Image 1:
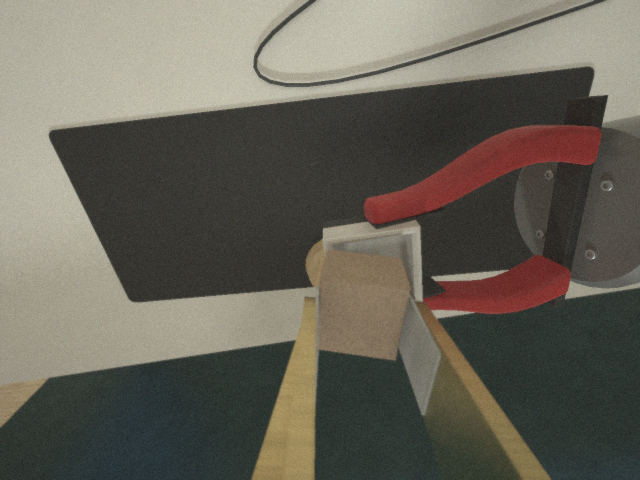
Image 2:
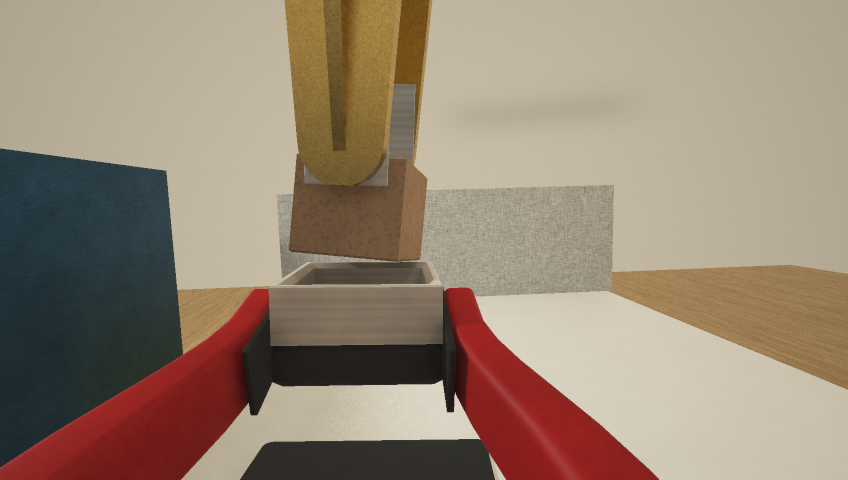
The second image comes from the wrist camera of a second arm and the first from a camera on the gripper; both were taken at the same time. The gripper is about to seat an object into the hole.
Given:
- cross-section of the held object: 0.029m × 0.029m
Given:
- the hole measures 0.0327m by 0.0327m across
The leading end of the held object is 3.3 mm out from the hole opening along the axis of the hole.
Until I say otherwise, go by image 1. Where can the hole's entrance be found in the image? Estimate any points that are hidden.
(375, 275)
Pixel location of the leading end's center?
(359, 285)
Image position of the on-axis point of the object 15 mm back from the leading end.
(359, 304)
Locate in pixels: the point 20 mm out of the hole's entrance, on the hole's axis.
(383, 304)
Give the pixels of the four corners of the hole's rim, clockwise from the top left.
(331, 246), (412, 234), (415, 301), (342, 311)
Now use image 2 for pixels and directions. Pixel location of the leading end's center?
(360, 256)
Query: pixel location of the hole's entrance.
(363, 271)
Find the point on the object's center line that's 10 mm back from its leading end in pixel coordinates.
(363, 221)
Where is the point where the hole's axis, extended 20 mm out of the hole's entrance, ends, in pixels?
(362, 196)
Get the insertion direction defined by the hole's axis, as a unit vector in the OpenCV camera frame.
[0.00, 0.99, 0.11]
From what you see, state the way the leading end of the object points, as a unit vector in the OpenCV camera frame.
[-0.09, 1.00, 0.01]
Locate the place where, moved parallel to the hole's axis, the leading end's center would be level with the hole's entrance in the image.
(360, 267)
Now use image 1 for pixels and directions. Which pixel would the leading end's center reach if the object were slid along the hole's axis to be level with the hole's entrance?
(359, 280)
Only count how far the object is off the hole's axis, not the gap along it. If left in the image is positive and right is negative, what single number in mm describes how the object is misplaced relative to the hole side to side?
+7.3 mm
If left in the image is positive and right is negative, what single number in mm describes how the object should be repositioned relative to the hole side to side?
-7.3 mm
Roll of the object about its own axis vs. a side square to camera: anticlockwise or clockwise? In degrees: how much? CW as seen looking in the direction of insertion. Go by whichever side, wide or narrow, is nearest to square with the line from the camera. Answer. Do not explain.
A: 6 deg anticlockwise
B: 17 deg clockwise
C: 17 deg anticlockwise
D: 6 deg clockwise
D
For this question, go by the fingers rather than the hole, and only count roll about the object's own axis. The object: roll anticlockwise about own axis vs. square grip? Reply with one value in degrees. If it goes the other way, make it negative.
-1
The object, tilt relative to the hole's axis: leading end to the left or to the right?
Right
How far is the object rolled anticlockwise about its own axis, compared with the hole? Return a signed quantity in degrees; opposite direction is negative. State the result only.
-14
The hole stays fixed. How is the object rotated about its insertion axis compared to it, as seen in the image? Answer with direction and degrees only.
clockwise 14 degrees
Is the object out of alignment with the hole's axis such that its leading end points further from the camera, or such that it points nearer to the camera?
Further
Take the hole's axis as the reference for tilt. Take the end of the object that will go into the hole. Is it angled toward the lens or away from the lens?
Away from the lens
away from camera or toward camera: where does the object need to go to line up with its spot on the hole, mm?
toward camera, 0.8 mm
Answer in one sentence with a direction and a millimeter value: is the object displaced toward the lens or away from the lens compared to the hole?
It is displaced 0.8 mm away from the lens.
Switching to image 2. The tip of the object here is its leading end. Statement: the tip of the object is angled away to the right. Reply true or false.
false
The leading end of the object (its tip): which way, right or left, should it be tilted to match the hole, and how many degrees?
Right, 6°
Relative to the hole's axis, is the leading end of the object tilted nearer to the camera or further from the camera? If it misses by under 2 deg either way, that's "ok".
Nearer
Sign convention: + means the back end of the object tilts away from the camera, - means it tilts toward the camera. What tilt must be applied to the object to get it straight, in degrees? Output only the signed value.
-5
